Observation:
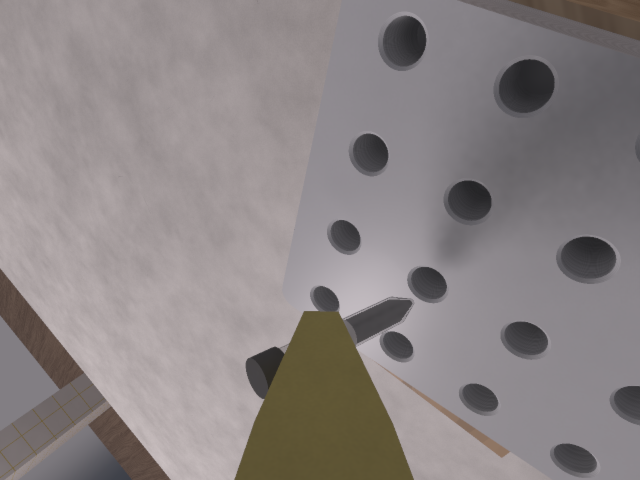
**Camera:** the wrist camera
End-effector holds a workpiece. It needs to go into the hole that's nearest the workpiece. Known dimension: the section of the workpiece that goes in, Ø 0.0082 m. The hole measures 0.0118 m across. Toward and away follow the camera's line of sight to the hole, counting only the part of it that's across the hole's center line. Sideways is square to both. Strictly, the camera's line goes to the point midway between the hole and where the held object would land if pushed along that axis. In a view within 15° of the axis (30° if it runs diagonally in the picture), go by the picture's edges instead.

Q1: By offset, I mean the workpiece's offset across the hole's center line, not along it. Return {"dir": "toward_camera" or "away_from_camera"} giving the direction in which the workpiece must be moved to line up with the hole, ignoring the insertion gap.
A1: {"dir": "toward_camera"}
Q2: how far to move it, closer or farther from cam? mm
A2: closer, 0.8 mm
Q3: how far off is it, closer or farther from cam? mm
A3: farther, 0.8 mm
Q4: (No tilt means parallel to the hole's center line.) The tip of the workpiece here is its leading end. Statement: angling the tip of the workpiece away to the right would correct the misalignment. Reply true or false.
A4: false
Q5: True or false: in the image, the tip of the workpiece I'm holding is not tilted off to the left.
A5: True
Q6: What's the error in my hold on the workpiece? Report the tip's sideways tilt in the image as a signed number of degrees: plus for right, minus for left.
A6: 19°
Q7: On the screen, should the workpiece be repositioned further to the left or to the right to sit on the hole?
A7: It should be repositioned further to the right.
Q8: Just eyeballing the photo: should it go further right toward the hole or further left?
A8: It should go further right.
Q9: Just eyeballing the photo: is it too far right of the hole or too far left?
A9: It's too far left.
